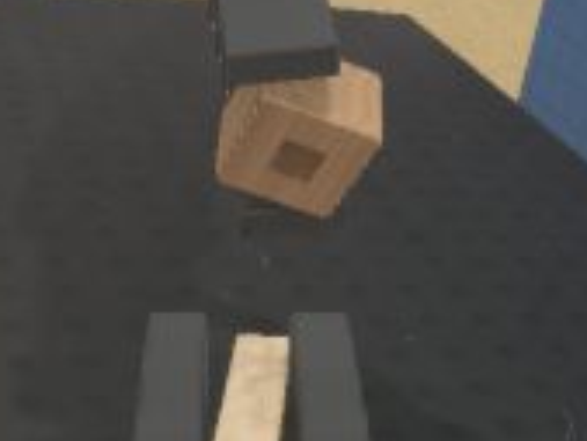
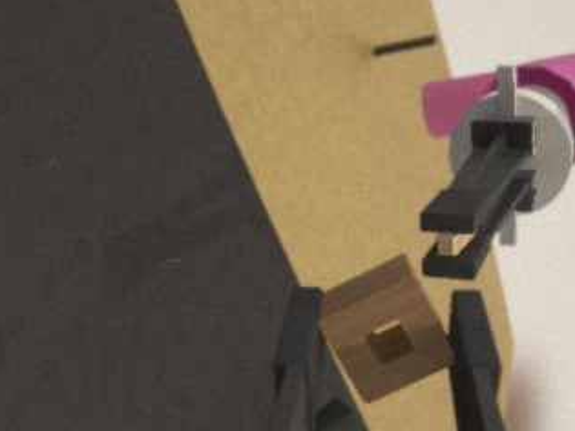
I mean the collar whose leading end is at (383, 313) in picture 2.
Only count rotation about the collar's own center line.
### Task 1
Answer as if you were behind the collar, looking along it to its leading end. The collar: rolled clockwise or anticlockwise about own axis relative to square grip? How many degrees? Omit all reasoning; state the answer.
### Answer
27 degrees anticlockwise
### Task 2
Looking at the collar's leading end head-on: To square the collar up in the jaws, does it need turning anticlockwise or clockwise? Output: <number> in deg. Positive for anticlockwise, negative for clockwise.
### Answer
27
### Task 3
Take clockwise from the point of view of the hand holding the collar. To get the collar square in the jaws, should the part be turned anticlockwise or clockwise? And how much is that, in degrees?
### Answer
27 degrees clockwise
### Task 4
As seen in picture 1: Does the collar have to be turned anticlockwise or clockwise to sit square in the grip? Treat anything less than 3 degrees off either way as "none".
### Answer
Anticlockwise
